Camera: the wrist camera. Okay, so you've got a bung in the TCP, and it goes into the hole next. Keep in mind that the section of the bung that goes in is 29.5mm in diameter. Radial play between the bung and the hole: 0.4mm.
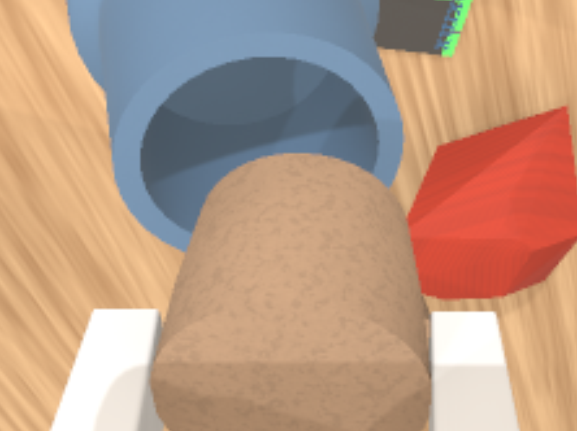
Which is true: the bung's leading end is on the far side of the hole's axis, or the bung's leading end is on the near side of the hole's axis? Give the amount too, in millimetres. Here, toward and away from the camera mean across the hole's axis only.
Far side, 6 mm
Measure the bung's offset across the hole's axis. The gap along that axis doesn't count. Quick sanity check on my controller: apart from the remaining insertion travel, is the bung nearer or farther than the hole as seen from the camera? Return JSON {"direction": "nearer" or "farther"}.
{"direction": "farther"}
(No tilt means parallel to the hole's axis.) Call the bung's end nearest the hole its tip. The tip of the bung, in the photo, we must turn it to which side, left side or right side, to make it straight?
left
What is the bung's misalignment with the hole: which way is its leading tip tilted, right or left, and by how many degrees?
Right, 13 degrees
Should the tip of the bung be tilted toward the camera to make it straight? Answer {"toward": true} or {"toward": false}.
{"toward": true}
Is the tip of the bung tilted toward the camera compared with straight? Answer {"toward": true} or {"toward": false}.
{"toward": false}
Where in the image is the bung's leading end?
(304, 234)
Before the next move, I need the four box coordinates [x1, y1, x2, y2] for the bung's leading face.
[200, 153, 408, 305]
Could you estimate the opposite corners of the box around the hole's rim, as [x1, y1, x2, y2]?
[140, 57, 378, 245]
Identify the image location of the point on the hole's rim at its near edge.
(237, 60)
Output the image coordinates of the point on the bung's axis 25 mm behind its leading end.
(293, 388)
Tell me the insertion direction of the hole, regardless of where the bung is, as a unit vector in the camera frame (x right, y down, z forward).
[-0.23, -0.75, 0.62]
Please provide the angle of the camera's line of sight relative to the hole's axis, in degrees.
40°
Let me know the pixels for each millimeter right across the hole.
7.9
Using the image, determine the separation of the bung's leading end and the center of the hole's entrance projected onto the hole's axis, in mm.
9 mm
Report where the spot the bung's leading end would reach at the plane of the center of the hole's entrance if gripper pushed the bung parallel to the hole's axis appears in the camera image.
(292, 185)
